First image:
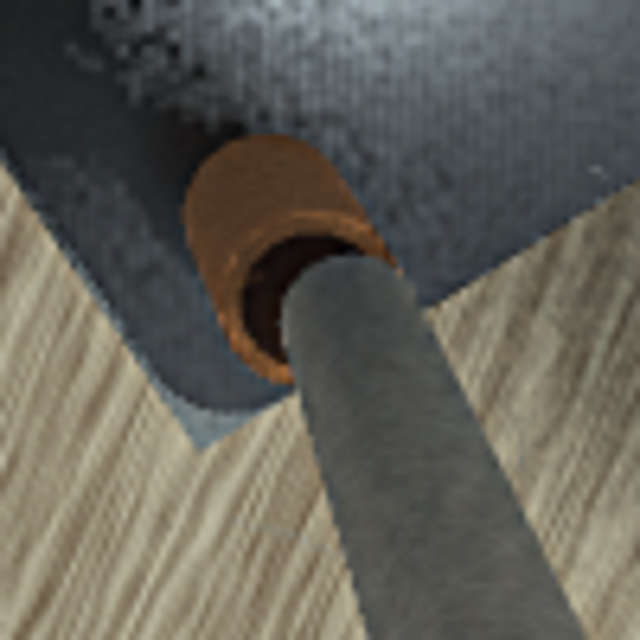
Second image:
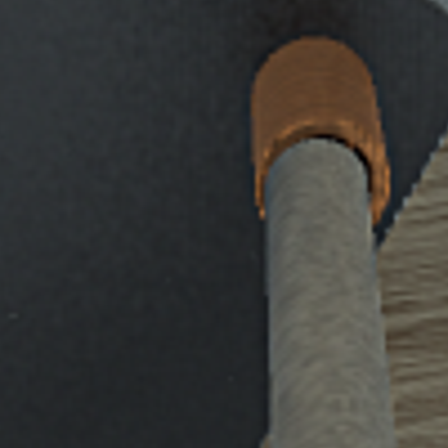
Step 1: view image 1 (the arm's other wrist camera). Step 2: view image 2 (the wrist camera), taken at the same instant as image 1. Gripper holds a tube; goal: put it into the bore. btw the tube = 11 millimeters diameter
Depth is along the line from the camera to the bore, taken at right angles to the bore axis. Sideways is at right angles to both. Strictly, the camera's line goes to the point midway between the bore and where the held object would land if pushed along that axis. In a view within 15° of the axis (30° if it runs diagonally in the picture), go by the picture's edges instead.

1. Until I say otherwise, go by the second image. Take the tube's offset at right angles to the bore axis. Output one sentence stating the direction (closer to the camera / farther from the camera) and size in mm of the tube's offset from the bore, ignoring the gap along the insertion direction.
The tube is 2.1 mm closer to the camera.
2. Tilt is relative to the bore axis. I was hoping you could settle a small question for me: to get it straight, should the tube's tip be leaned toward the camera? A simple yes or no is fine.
No
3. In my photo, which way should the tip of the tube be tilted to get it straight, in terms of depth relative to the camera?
Away from the camera
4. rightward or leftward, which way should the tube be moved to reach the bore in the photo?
rightward
